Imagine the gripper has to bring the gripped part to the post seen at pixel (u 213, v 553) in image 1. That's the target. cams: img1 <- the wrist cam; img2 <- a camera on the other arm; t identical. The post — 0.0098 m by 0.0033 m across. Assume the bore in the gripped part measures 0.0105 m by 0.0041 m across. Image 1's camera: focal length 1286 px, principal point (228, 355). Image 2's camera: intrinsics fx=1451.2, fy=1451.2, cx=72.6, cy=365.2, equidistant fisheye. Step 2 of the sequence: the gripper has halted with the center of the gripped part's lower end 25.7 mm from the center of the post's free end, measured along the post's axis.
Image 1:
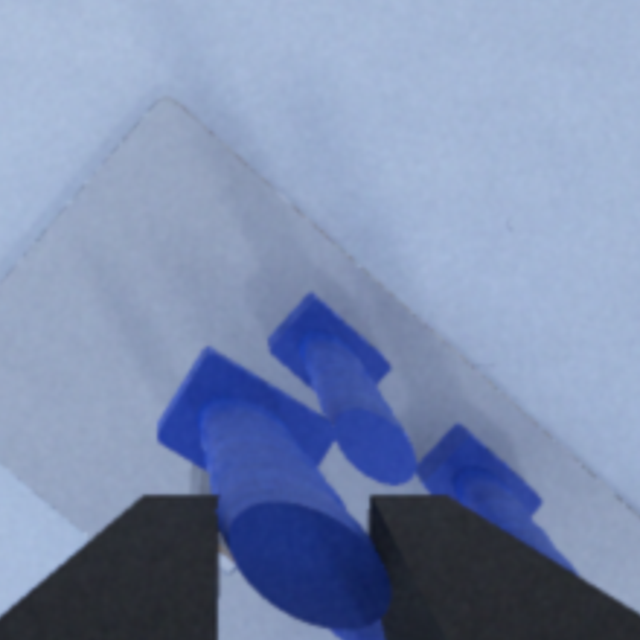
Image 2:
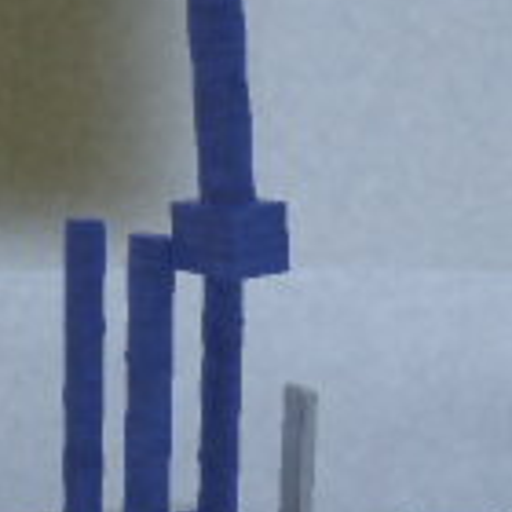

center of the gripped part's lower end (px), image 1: (241, 422)
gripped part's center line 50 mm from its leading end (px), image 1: (272, 486)
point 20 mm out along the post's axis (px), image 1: (212, 596)
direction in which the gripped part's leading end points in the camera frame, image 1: [-0.05, -0.07, 1.00]
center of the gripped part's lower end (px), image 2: (231, 270)
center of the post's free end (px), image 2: (300, 385)
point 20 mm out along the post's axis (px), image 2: (303, 287)
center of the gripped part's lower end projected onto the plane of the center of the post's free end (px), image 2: (227, 406)
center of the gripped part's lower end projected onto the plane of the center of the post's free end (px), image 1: (238, 387)

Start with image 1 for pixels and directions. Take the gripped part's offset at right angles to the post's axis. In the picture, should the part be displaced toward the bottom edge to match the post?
Yes

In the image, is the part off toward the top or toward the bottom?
Top

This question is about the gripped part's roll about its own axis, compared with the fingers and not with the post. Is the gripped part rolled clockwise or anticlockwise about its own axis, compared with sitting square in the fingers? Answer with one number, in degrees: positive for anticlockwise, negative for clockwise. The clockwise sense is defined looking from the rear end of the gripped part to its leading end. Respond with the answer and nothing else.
-32

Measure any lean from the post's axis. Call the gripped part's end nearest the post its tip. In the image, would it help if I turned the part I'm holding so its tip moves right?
Yes

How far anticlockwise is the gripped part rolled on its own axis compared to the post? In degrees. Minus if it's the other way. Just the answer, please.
10

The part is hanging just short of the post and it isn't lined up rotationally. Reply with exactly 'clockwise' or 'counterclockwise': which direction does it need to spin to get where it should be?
clockwise

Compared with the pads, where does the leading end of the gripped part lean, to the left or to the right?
left

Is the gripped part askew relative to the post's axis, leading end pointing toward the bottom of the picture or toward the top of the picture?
down

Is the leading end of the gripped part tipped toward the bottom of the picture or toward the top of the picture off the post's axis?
down
